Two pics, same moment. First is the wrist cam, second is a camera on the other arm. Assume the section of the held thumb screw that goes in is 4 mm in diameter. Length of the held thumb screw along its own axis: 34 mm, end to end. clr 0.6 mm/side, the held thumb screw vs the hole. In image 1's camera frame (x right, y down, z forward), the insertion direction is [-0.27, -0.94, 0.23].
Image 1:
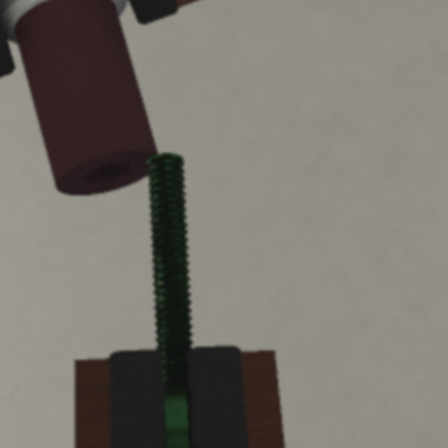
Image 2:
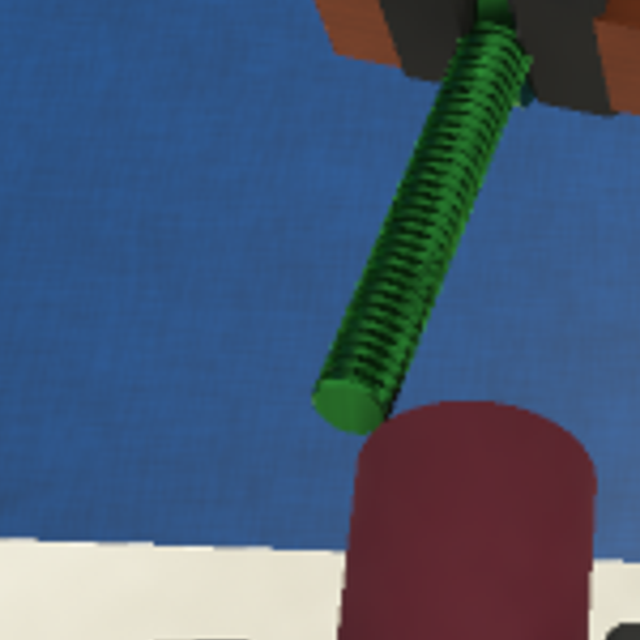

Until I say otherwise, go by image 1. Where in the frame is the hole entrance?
(108, 173)
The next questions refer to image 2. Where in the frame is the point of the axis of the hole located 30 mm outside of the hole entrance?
(513, 42)
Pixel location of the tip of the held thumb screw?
(348, 410)
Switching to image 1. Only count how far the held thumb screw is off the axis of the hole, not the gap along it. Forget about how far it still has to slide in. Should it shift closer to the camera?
No
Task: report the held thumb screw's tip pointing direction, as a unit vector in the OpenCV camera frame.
[-0.05, -0.97, 0.25]
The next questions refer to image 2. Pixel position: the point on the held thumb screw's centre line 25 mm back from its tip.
(495, 50)
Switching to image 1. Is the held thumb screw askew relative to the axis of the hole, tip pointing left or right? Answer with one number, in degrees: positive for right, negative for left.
13
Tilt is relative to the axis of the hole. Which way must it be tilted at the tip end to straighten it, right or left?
left
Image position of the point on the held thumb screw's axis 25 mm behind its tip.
(176, 391)
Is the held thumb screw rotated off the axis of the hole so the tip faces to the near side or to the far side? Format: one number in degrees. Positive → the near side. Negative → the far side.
-2
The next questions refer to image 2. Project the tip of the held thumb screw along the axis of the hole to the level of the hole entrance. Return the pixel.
(346, 429)
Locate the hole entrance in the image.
(476, 477)
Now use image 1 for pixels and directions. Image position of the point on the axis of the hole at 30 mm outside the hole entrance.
(182, 441)
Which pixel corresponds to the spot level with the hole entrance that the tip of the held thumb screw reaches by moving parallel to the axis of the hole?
(162, 148)
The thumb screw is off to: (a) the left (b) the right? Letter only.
b
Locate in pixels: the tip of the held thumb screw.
(165, 158)
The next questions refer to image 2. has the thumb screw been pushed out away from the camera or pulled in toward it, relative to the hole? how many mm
pulled in toward the camera, 2.7 mm
